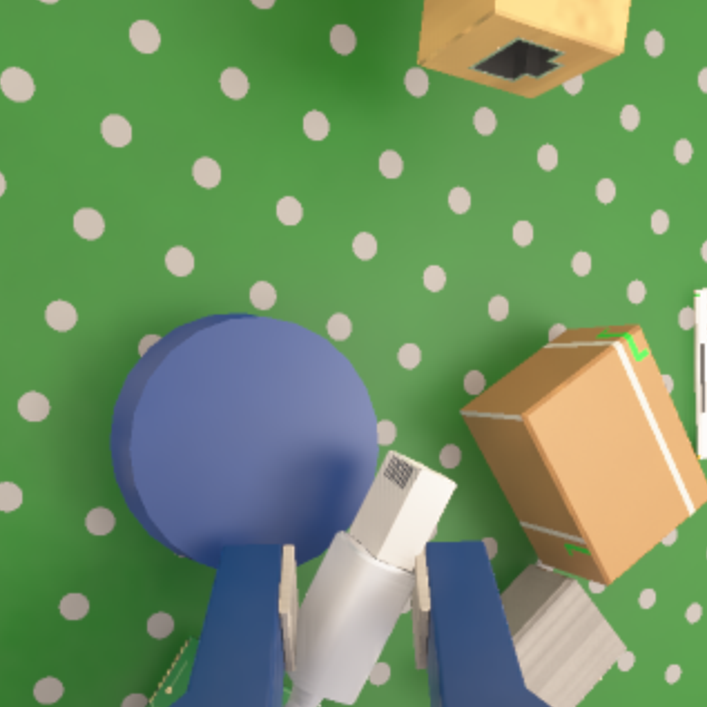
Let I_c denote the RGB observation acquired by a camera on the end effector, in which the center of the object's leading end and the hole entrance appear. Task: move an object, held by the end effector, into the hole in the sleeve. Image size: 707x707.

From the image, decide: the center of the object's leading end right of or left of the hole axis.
Left
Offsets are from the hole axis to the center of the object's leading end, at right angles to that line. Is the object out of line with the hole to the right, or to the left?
left
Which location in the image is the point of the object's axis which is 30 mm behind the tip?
x=336, y=635
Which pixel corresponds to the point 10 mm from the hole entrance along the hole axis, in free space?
x=506, y=134
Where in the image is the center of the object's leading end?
x=422, y=466
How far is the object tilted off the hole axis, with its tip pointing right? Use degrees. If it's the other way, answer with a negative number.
20
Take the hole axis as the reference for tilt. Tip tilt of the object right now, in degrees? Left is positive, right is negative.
-20°
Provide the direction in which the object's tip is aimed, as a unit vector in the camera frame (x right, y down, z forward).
[0.44, -0.88, -0.16]
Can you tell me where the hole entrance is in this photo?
x=515, y=60
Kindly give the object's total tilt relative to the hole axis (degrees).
20 degrees
